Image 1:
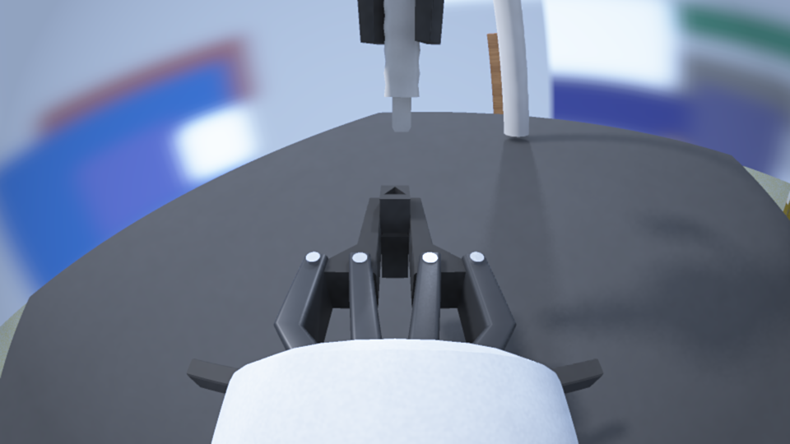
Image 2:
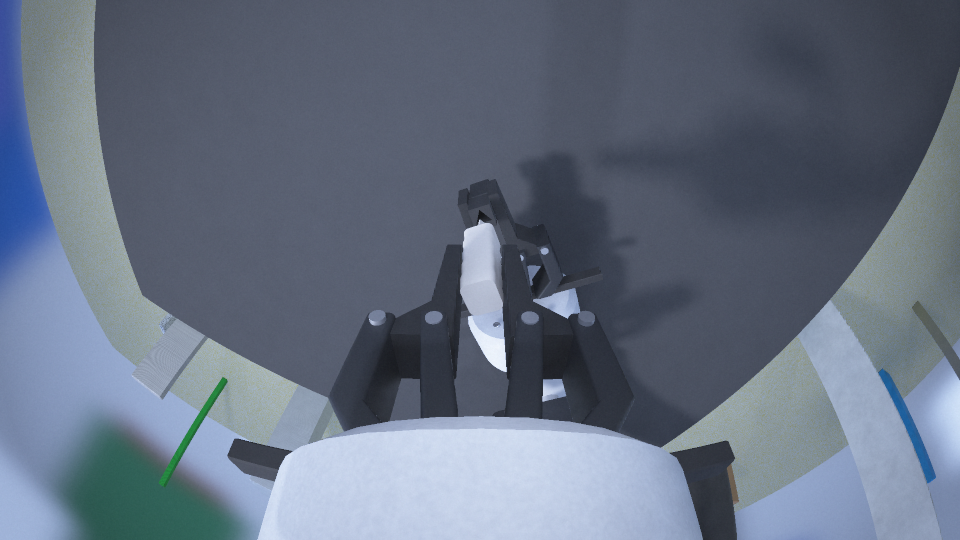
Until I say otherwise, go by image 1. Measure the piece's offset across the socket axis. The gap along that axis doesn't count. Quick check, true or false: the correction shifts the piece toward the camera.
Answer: True

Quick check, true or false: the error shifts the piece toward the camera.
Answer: False

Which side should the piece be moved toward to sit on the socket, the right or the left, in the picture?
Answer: left
